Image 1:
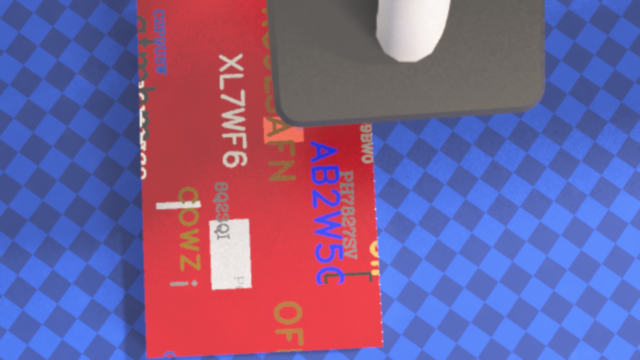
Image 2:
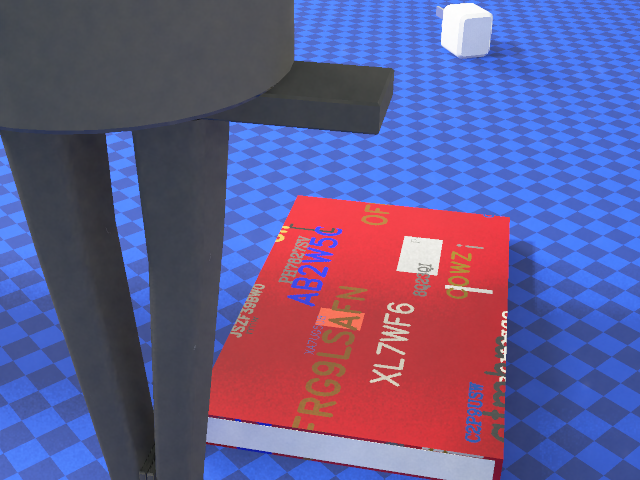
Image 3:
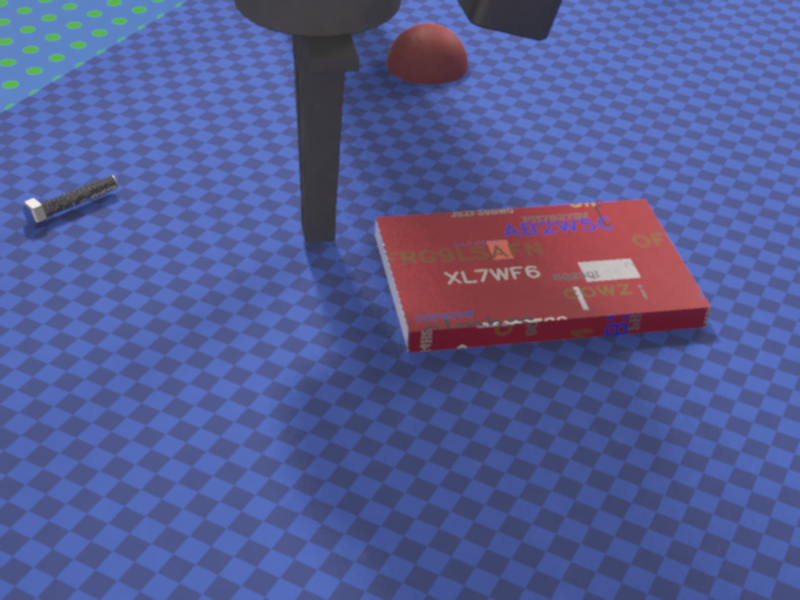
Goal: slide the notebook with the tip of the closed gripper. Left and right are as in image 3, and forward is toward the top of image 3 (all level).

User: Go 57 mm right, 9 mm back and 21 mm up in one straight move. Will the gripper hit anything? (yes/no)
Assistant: no
